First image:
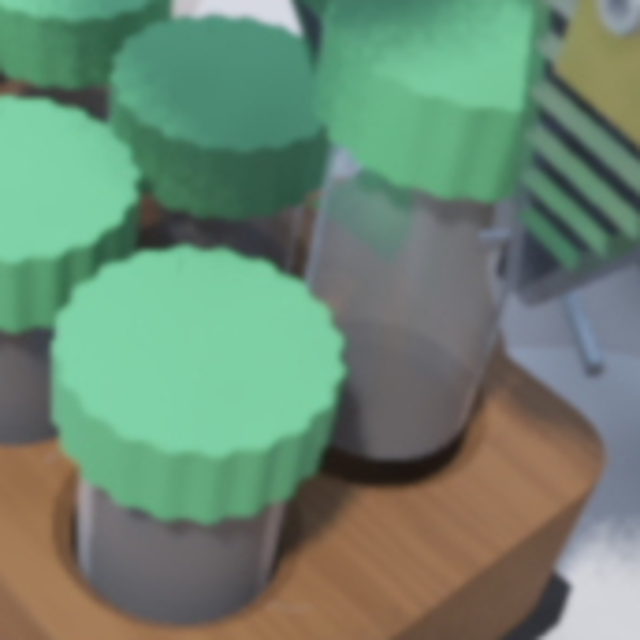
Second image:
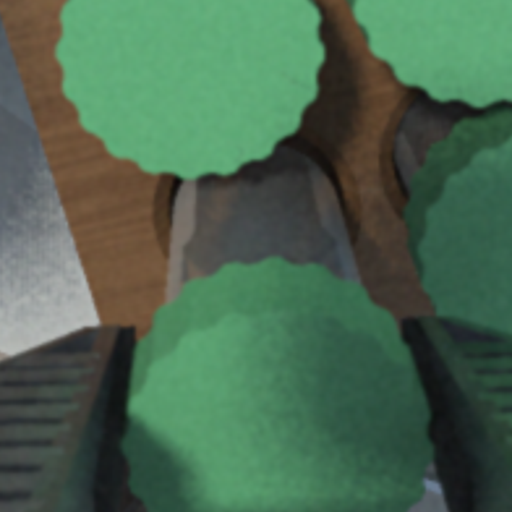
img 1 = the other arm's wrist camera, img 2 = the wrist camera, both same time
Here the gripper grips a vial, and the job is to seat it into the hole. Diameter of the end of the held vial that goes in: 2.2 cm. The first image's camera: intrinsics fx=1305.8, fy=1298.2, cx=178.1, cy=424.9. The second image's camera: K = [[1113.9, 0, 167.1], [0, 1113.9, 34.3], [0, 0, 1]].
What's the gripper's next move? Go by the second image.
It's lined up and straight, so push it straight in.
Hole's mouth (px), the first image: (373, 400)
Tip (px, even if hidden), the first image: (375, 394)
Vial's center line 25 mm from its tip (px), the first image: (418, 236)
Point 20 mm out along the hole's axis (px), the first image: (406, 279)
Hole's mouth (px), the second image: (256, 214)
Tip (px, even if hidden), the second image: (256, 217)
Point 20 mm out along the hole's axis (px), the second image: (262, 282)
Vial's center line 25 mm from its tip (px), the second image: (264, 308)
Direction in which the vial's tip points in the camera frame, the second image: [0.04, -0.25, 0.97]
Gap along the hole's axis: 1.2 mm
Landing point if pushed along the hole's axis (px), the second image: (255, 213)
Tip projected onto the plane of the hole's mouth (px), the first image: (373, 401)
